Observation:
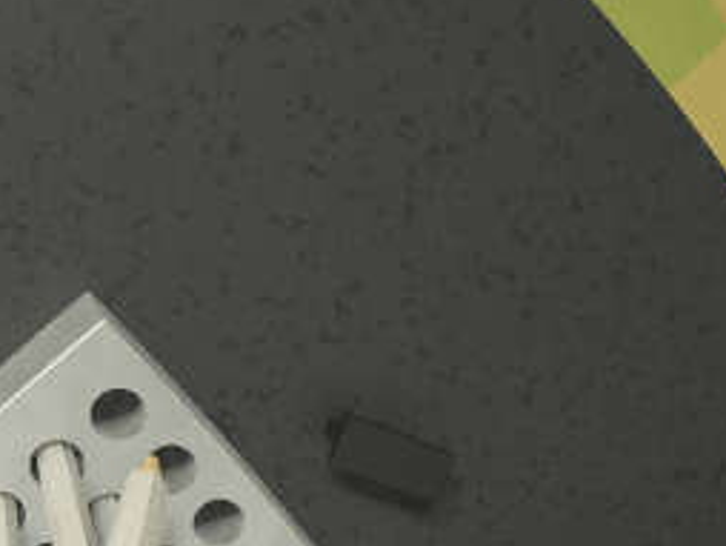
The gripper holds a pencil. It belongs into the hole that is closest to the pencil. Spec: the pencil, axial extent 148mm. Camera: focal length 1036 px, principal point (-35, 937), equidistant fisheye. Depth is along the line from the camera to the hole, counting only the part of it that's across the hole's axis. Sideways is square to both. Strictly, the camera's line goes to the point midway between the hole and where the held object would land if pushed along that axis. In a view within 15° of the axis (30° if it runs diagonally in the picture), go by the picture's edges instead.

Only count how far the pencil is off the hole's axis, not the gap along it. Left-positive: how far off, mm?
-3.3 mm
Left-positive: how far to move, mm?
3.3 mm
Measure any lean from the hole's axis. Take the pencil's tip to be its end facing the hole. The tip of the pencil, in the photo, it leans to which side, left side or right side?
right
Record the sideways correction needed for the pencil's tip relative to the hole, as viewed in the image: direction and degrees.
Left, 14.6°
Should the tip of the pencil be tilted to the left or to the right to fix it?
The tip should be tilted to the left.
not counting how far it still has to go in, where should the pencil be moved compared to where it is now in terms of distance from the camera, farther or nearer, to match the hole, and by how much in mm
farther, 2.4 mm
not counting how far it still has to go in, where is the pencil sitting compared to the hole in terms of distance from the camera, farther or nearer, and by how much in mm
nearer, 2.4 mm
